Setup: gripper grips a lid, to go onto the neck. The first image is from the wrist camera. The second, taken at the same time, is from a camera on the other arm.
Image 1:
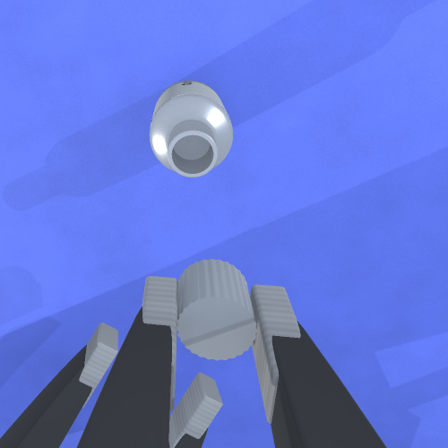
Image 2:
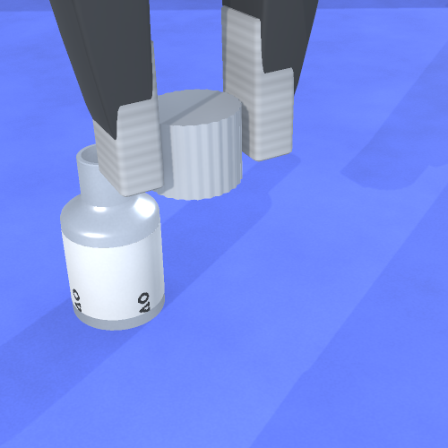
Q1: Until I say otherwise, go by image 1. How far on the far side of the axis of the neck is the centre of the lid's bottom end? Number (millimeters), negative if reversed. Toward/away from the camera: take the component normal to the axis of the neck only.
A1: +43
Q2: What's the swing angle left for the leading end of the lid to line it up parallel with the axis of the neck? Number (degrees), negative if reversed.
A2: +1
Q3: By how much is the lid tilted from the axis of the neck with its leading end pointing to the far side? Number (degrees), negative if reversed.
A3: +1
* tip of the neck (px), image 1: (192, 154)
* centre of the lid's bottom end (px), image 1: (212, 288)
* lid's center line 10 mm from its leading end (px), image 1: (214, 310)
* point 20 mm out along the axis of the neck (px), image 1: (195, 181)
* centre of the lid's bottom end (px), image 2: (194, 177)
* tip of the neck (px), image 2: (103, 153)
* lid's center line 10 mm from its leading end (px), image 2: (192, 137)
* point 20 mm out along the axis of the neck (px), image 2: (96, 84)
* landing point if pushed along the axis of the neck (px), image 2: (195, 210)
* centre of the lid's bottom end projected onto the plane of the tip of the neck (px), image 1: (210, 271)
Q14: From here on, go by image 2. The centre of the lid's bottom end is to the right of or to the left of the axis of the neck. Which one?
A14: right
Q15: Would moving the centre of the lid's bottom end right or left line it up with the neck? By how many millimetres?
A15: 23 mm left
